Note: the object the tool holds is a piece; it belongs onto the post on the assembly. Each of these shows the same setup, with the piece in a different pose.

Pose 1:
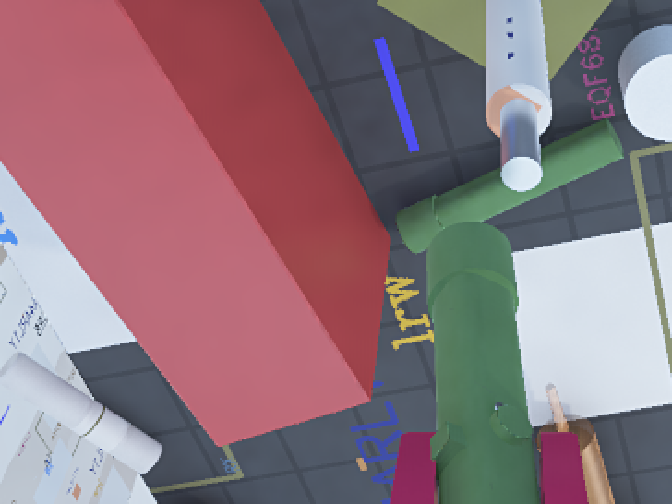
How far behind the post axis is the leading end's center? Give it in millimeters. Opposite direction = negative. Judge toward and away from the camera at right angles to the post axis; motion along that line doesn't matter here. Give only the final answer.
+7.7
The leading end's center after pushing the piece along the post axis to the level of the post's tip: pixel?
x=470, y=212
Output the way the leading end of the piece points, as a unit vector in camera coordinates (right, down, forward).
[-0.06, -0.57, 0.82]
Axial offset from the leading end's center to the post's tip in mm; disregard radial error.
12.4 mm

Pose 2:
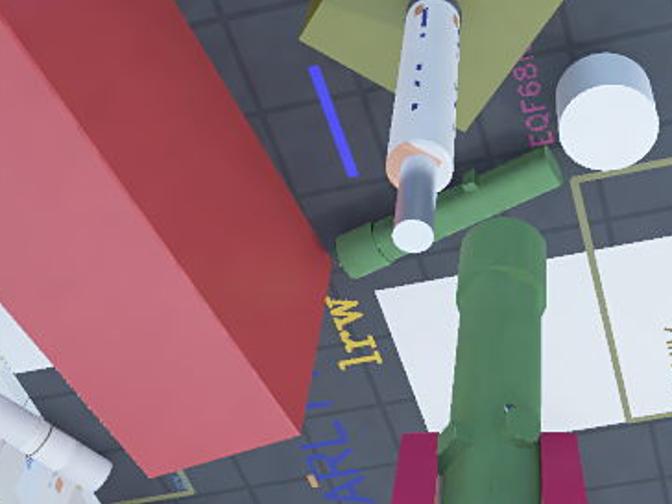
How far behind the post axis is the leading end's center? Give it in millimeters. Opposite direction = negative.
-1.2
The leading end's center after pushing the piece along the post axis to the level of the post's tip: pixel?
x=503, y=234
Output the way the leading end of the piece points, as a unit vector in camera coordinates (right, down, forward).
[0.04, -0.59, 0.81]
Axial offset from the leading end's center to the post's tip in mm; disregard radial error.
4.6 mm

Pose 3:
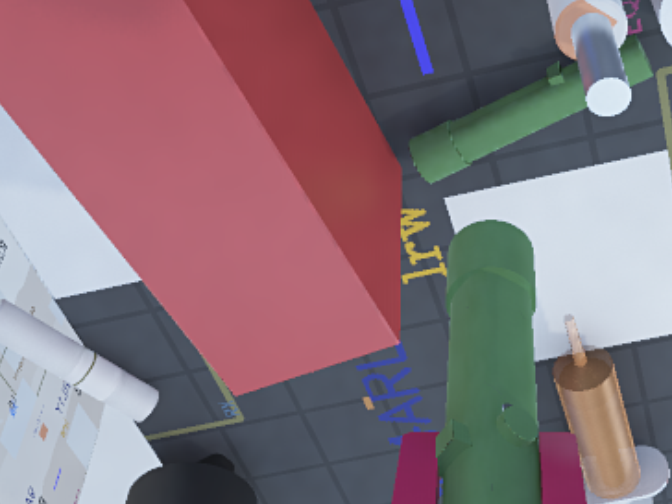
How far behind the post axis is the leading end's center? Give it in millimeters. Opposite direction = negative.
+23.8
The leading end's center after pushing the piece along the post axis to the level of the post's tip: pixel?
x=489, y=240
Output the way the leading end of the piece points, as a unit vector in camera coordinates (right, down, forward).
[0.00, -0.58, 0.82]
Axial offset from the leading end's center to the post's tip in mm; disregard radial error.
3.4 mm

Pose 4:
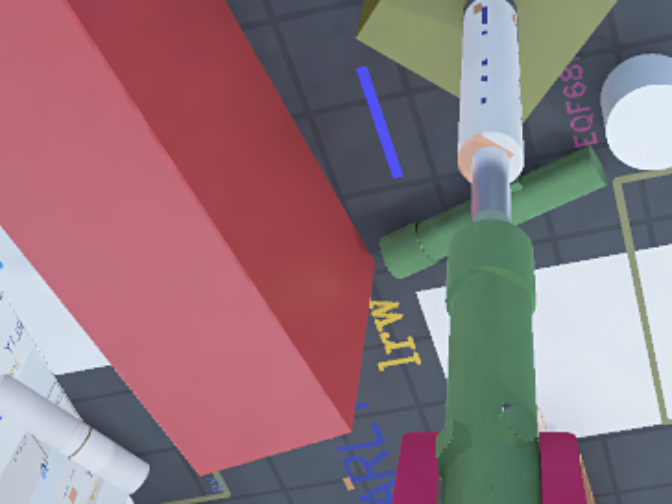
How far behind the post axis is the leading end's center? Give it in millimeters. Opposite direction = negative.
+0.1
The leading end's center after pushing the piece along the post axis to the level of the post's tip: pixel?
x=490, y=226
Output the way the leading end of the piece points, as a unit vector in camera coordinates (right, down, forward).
[0.00, -0.58, 0.82]
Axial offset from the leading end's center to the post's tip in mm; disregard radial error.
7.7 mm

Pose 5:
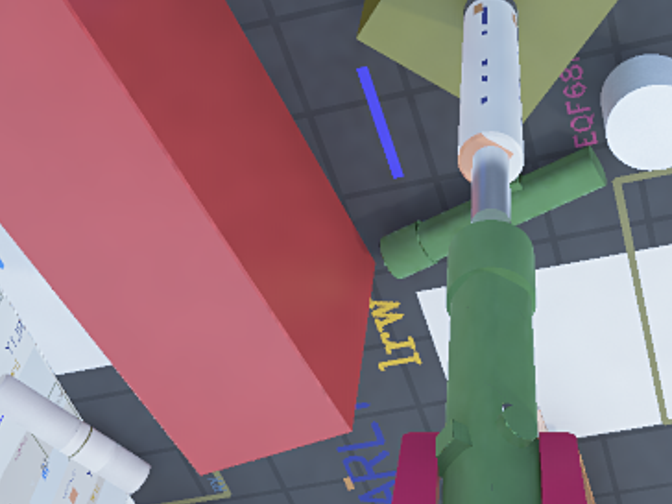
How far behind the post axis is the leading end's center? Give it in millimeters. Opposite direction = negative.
0.0
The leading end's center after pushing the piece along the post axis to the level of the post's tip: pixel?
x=490, y=225
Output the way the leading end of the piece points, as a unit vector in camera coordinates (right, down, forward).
[0.00, -0.58, 0.82]
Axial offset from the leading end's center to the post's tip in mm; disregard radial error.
8.1 mm

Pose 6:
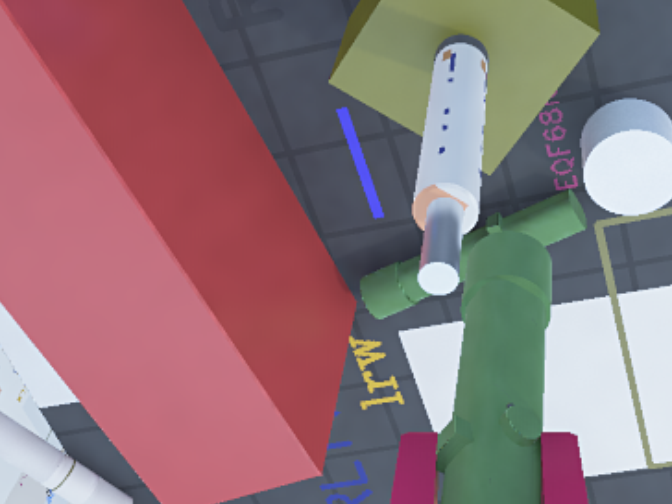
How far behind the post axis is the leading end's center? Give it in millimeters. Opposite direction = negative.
-4.8
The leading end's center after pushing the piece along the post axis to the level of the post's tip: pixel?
x=509, y=259
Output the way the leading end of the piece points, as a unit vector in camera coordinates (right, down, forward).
[0.06, -0.53, 0.85]
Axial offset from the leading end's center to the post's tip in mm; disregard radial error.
1.8 mm

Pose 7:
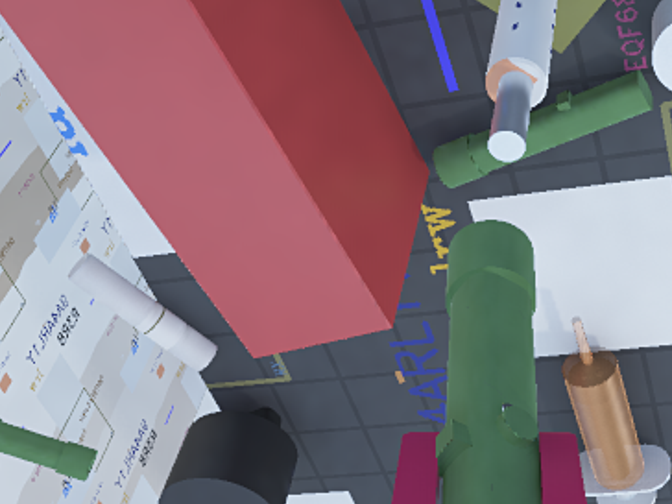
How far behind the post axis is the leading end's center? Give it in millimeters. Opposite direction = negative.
+1.3
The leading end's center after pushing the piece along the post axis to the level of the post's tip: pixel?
x=506, y=152
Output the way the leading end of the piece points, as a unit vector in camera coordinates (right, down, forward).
[0.00, -0.58, 0.82]
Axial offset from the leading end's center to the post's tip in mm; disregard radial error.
28.1 mm

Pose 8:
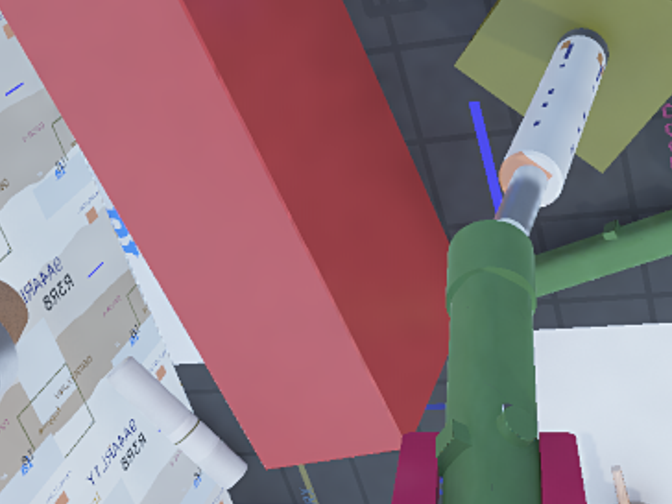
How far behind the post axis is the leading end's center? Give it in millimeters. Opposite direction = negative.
-2.6
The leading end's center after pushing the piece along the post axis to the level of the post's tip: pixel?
x=504, y=220
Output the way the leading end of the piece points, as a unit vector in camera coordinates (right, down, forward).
[0.00, -0.58, 0.82]
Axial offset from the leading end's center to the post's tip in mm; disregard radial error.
10.8 mm
